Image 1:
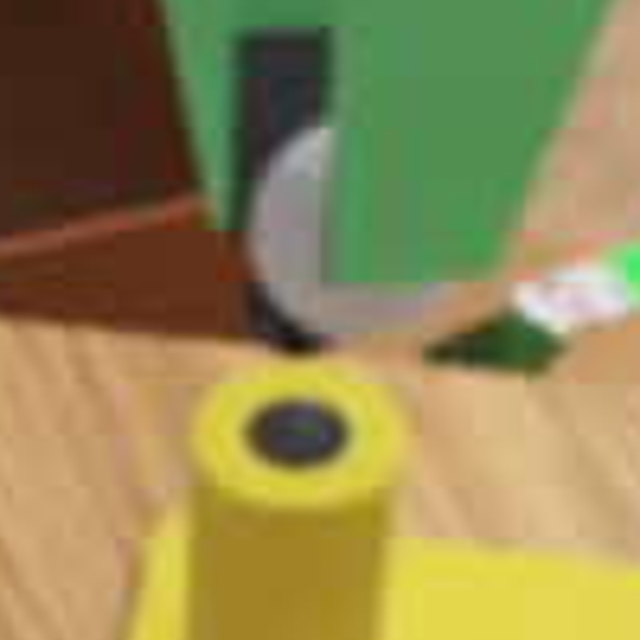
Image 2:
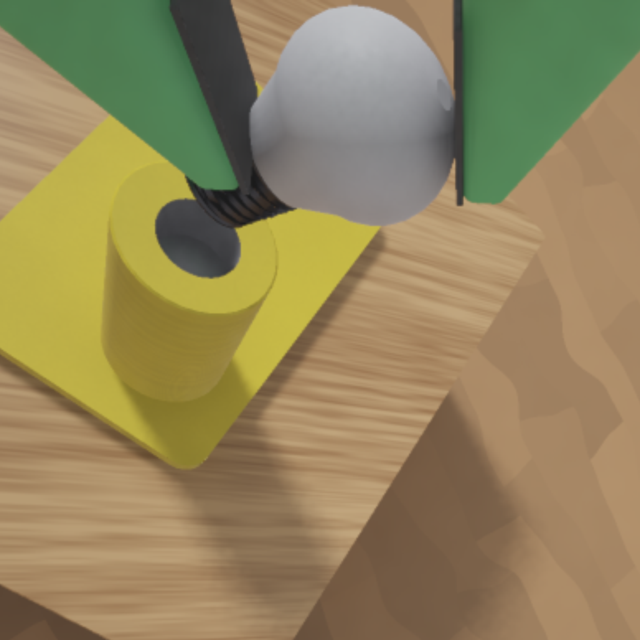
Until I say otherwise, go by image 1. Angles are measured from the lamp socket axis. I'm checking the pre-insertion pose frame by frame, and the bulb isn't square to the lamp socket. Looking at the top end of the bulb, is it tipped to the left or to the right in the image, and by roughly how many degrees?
To the right, about 14°
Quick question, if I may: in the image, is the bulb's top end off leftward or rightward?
It is off 14° rightward.
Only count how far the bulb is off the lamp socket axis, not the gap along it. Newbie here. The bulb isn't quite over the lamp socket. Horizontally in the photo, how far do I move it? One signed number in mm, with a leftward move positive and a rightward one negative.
-1 mm
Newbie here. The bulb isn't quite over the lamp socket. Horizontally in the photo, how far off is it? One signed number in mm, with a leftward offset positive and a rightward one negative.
+1 mm
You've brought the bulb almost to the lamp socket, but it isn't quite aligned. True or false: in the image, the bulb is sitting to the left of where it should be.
True
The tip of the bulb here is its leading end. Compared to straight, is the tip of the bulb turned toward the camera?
No
